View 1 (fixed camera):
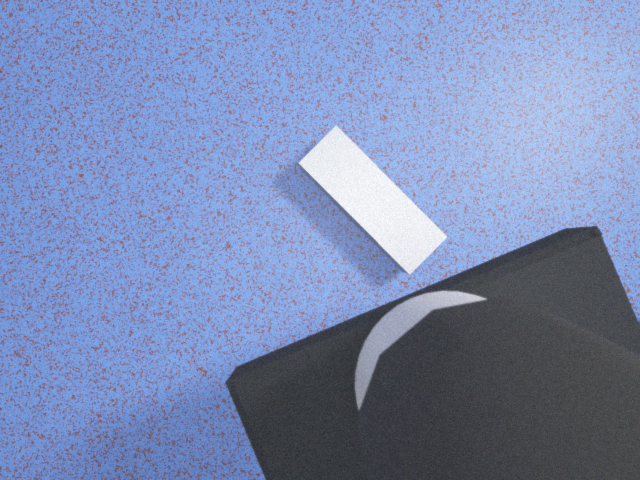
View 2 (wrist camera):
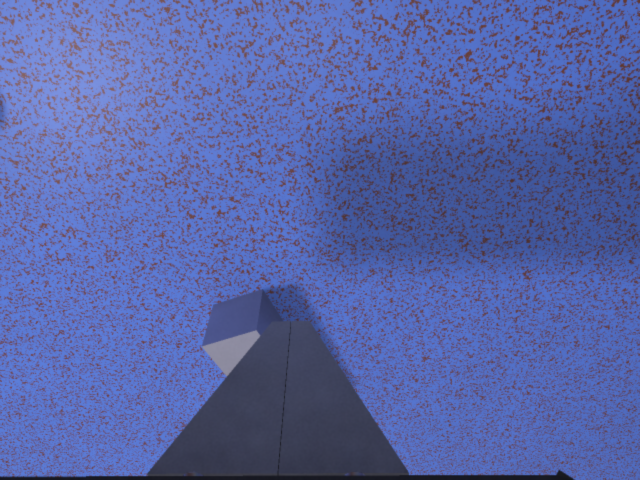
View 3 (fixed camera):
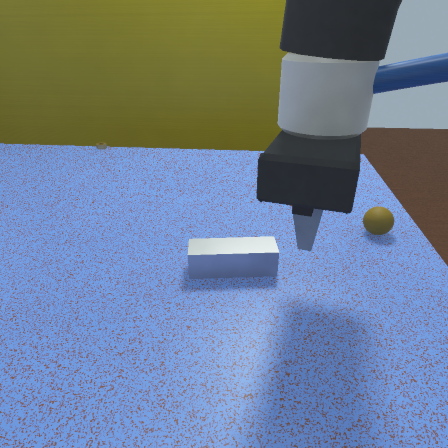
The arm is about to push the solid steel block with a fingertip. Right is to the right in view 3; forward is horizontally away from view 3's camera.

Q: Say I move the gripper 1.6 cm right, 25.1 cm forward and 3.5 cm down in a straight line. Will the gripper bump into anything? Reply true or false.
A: false
